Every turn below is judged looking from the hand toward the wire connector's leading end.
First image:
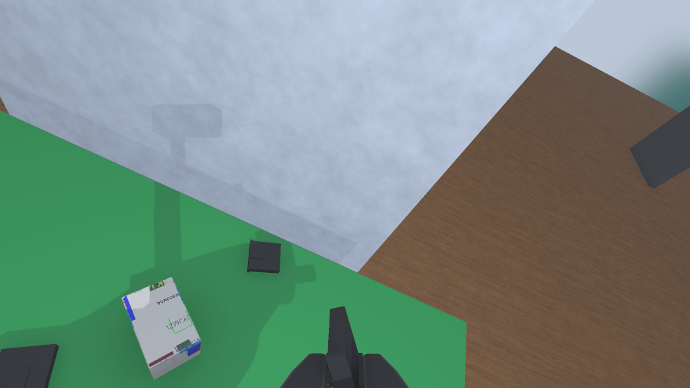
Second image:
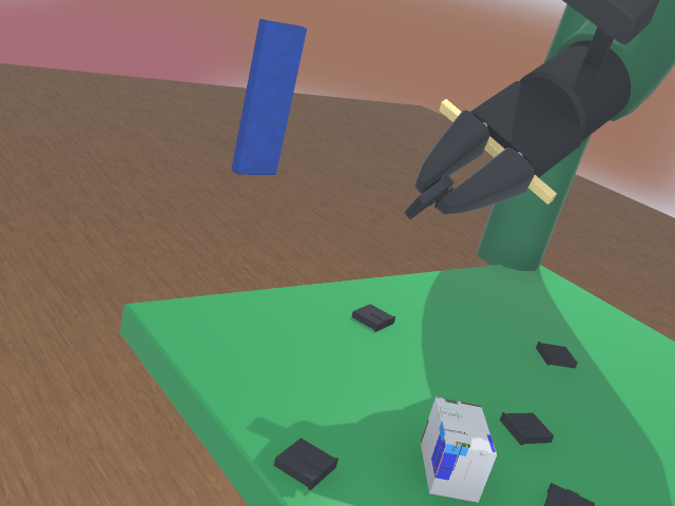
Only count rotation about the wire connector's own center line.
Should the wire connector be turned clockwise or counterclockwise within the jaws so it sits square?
clockwise
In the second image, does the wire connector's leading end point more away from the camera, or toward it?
toward
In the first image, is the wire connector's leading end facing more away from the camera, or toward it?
away
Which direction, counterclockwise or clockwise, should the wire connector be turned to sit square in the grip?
clockwise
